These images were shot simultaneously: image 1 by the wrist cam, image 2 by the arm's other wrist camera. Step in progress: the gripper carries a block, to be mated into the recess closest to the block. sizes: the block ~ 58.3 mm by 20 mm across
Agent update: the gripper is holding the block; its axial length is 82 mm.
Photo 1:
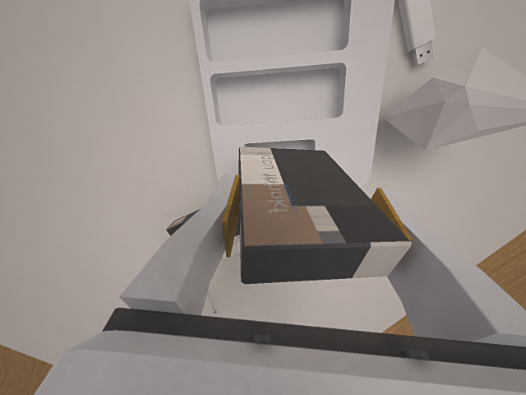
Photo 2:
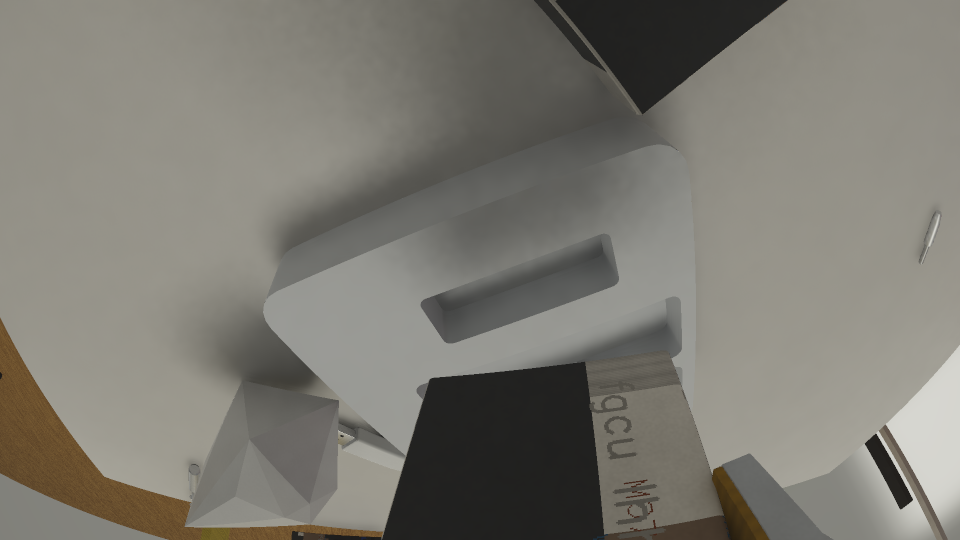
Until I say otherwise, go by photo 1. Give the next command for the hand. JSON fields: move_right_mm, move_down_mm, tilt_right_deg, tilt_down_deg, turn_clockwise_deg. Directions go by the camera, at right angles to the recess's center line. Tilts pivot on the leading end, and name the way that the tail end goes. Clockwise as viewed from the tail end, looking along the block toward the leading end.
{"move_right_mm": 0.0, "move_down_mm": 0.9, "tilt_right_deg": -9, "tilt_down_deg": -14, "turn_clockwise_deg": -8}
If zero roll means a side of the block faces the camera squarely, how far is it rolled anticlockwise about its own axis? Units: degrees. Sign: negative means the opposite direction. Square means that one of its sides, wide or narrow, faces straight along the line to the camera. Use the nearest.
-29.3
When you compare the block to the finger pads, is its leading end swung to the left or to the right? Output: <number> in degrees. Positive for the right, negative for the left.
-9.9
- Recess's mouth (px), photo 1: [279, 154]
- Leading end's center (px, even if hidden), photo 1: [281, 162]
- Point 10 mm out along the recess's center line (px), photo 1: [279, 156]
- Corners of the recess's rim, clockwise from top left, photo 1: [243, 143], [315, 139], [314, 165], [246, 169]
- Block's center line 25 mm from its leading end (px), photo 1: [289, 181]
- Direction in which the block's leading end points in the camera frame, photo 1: [-0.11, -0.58, 0.81]
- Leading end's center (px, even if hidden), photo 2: [551, 394]
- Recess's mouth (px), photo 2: [522, 292]
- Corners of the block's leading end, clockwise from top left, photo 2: [432, 378], [664, 350], [662, 404], [451, 427]
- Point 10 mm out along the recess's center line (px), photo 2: [529, 315]
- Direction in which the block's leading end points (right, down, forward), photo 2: [0.10, -0.46, 0.88]
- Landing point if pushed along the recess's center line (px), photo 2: [523, 294]
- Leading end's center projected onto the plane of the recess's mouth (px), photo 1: [279, 153]
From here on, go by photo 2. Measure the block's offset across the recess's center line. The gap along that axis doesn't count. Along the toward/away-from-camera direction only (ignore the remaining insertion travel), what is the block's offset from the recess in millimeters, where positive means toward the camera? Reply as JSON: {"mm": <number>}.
{"mm": -0.9}
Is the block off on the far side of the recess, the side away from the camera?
Yes
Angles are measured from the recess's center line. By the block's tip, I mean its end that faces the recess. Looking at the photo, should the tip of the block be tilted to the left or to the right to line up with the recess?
To the left.
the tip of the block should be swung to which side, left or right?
left
